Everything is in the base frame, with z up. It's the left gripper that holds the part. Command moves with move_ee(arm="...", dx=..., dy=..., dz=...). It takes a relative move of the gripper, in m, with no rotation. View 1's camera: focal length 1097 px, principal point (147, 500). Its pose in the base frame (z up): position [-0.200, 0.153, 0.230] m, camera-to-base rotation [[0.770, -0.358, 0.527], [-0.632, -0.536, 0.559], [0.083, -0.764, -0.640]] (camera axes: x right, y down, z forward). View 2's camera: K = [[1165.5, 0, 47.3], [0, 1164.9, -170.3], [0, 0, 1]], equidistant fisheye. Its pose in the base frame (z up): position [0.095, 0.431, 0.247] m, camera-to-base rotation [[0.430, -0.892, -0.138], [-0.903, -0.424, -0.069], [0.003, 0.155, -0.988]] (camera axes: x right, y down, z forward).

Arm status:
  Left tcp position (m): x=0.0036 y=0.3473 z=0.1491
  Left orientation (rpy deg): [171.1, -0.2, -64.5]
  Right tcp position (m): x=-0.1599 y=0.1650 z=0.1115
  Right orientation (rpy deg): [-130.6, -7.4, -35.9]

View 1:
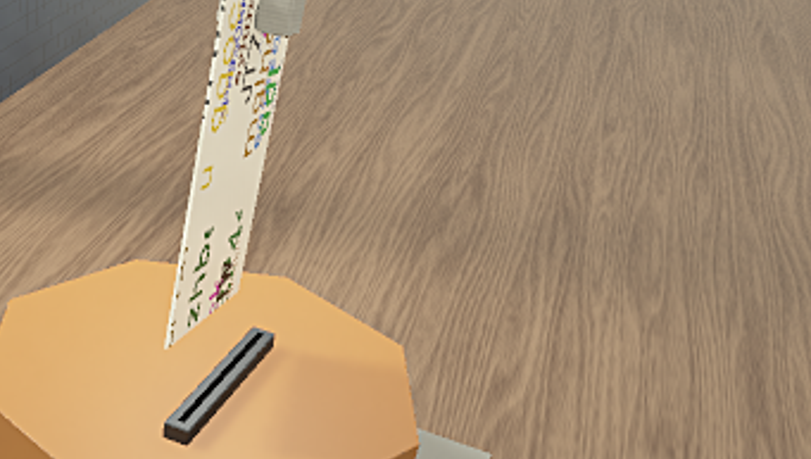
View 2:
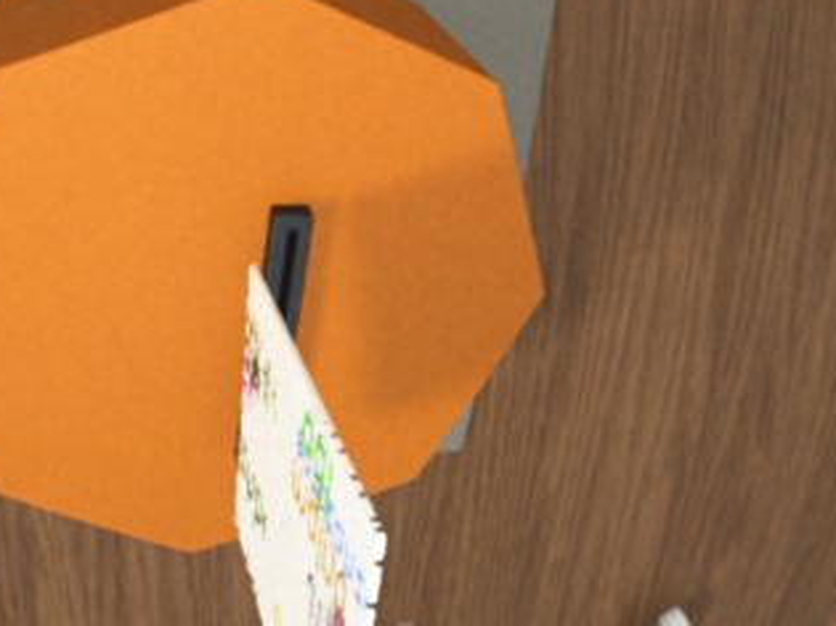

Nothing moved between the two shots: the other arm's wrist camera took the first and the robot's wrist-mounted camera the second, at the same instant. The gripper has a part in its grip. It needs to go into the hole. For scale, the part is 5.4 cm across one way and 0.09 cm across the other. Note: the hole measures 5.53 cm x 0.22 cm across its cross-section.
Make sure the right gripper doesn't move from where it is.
move_ee(arm="right", dx=0.0000, dy=0.0000, dz=0.0000)

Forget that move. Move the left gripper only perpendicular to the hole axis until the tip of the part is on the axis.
move_ee(arm="left", dx=0.0031, dy=-0.0078, dz=0.0000)

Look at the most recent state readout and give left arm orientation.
[171.1, -0.2, -64.5]
